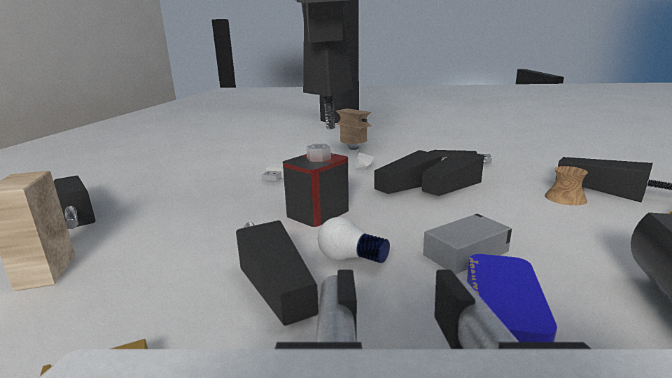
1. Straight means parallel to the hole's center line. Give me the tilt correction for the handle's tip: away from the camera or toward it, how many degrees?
Toward the camera, 6°
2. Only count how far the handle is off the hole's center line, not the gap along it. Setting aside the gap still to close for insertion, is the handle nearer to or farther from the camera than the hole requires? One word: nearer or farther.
farther
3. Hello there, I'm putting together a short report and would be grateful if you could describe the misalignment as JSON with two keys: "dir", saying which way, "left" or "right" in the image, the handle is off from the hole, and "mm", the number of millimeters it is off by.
{"dir": "right", "mm": 8.0}
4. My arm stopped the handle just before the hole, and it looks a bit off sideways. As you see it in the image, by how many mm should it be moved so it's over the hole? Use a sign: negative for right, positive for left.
+8.0 mm
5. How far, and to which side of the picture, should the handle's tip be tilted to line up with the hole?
2° to the left
